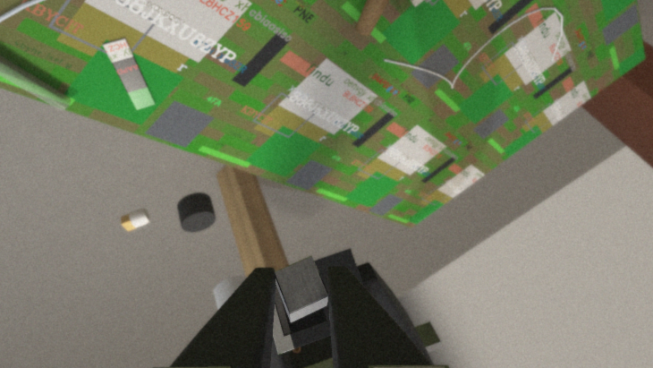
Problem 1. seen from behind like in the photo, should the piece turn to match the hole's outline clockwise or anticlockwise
clockwise

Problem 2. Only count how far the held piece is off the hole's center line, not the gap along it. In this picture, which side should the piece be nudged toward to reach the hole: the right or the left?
It should be nudged toward the left.

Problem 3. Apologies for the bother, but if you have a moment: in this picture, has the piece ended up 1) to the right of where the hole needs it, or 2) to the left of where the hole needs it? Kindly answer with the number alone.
1

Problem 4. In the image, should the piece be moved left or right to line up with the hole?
Left

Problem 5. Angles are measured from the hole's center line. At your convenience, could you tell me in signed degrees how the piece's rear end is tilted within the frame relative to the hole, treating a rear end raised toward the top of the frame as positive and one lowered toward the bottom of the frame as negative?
+12.5°

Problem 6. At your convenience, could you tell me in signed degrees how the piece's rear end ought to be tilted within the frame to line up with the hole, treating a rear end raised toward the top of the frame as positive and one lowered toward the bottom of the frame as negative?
-12.5°

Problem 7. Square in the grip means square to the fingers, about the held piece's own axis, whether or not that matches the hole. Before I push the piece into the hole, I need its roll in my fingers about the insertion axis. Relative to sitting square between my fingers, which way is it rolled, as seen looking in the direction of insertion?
Counterclockwise

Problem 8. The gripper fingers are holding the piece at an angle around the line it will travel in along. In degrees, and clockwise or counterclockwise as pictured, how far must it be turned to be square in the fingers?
22.8 degrees, clockwise

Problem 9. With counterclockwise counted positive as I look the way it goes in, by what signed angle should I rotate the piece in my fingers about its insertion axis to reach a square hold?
-22.8°

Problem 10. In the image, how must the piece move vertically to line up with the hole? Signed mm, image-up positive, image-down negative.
-4.4 mm

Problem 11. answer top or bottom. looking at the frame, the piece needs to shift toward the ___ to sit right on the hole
bottom

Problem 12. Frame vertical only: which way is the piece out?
Toward the top
